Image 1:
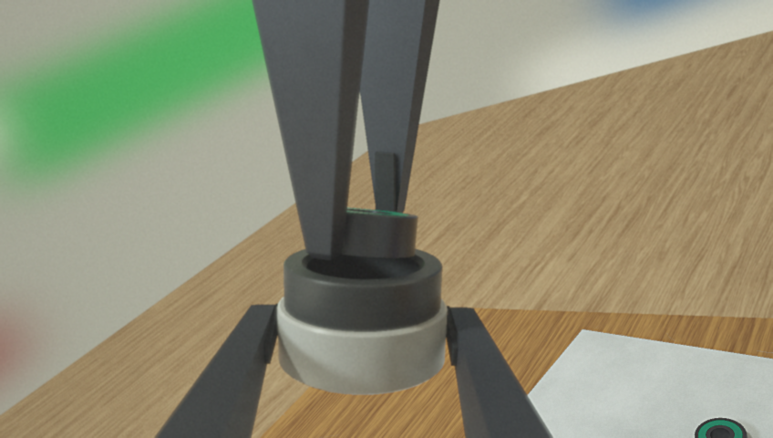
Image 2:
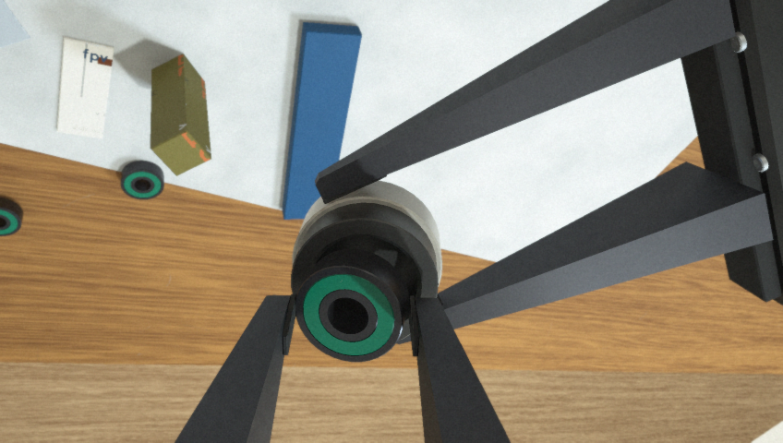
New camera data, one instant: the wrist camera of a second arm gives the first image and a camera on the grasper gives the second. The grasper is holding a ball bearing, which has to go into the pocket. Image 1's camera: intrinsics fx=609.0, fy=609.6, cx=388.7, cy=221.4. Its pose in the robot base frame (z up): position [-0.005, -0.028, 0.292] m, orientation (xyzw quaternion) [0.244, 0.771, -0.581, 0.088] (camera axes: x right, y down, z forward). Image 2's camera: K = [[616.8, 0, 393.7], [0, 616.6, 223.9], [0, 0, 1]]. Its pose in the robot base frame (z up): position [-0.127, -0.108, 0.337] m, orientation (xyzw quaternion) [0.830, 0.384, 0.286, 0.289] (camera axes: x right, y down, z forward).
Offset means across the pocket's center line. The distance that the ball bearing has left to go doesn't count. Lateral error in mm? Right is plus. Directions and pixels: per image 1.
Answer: -0.9 mm
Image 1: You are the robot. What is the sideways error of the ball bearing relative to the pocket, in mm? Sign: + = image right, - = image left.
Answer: -0.9 mm
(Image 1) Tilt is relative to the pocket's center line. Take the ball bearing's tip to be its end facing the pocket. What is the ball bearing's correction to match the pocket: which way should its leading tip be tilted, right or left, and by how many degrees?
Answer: Right, 4 degrees
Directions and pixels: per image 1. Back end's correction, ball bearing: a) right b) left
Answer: b
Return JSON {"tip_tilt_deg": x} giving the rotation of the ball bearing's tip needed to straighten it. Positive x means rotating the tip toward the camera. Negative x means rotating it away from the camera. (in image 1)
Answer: {"tip_tilt_deg": -8}
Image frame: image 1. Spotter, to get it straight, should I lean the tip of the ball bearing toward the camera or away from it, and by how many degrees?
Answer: Away from the camera, 8°
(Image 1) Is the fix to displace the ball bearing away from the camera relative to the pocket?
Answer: No
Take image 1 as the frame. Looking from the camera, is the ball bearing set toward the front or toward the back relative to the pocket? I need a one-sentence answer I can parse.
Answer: It is set toward the back.
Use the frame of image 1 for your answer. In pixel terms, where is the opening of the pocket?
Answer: (363, 261)
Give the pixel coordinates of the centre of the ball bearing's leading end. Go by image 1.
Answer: (359, 249)
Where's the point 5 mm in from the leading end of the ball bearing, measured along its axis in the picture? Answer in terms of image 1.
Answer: (361, 228)
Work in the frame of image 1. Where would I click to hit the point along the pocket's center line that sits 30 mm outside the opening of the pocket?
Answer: (365, 132)
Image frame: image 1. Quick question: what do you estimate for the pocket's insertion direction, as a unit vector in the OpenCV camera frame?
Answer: [-0.02, 0.98, 0.21]
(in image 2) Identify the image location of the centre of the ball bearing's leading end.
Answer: (357, 296)
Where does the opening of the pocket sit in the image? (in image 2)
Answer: (364, 286)
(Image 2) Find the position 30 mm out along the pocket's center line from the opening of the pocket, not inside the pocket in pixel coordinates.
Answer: (354, 358)
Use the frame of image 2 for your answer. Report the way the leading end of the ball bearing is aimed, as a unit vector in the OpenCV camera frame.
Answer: [0.18, -0.39, 0.90]
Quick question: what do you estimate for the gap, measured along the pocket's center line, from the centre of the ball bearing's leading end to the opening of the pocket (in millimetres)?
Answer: 2.3
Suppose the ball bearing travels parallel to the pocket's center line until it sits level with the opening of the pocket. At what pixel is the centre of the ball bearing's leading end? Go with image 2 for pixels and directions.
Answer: (357, 292)
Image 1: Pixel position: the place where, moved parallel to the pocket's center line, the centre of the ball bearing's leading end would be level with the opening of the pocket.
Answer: (359, 258)
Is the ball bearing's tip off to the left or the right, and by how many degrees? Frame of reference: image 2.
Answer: The right, 9°
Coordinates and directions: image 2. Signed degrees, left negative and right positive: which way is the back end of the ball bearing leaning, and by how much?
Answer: -9°
